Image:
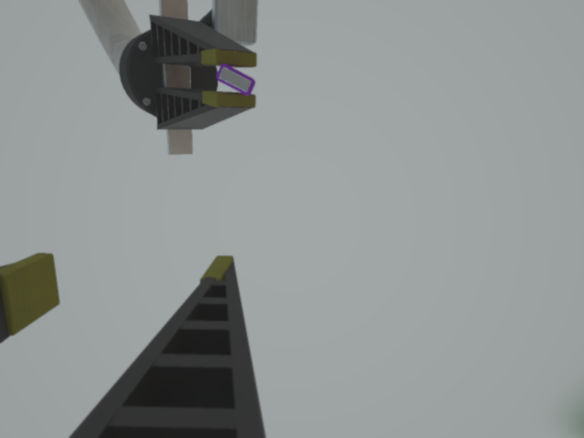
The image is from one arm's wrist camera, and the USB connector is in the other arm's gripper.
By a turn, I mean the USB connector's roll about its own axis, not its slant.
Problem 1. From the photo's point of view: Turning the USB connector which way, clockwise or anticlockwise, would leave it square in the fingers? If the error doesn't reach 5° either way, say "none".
Anticlockwise
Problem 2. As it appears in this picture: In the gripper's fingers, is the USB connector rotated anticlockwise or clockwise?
Clockwise
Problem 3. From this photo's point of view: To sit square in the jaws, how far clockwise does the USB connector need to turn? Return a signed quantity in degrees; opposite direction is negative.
-23
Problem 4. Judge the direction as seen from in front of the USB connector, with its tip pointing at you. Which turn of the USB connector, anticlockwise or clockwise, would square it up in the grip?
Anticlockwise
